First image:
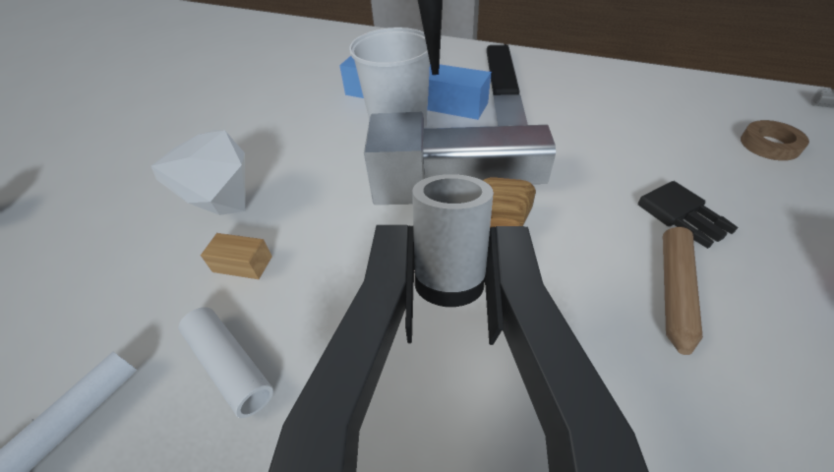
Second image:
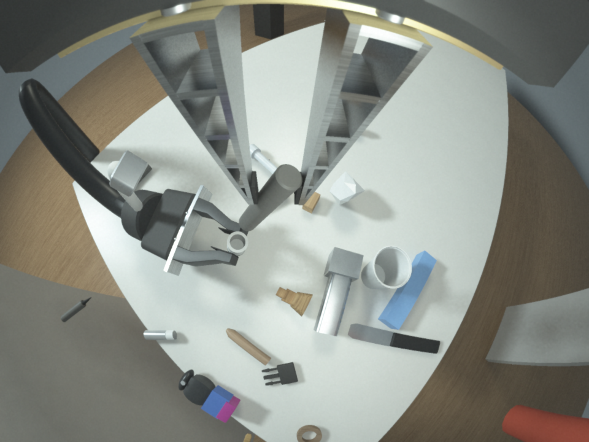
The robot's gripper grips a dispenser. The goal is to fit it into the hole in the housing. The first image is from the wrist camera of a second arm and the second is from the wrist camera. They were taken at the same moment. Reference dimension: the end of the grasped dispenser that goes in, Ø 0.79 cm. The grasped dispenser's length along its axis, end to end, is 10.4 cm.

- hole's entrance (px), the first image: [452, 190]
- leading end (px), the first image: [435, 74]
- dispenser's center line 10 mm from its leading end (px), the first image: [432, 24]
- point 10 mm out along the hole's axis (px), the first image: [453, 154]
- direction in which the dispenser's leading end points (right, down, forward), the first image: [0.09, 0.91, 0.40]
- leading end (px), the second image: [240, 230]
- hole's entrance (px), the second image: [237, 242]
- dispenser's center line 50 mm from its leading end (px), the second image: [256, 212]
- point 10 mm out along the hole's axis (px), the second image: [238, 240]
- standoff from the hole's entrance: 28.9 mm
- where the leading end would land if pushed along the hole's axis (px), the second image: [238, 237]
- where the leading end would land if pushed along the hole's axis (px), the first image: [434, 191]
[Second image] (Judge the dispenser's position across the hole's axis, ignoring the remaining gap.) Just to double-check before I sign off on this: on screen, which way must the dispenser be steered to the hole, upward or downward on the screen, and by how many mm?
Downward, 4.9 mm
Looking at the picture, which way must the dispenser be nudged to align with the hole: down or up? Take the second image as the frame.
Down
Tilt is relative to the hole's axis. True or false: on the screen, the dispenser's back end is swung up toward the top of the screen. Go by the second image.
True
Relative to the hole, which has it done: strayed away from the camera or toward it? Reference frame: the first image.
toward
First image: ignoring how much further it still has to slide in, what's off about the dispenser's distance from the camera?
it's too close
